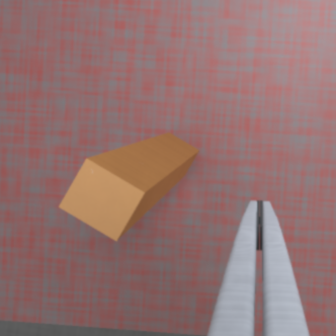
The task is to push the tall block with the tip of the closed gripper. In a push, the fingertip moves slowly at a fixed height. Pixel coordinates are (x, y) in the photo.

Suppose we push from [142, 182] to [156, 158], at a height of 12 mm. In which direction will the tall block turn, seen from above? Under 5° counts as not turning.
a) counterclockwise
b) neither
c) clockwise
c

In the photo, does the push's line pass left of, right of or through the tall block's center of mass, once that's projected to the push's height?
Left of it

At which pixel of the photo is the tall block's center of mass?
[150, 169]
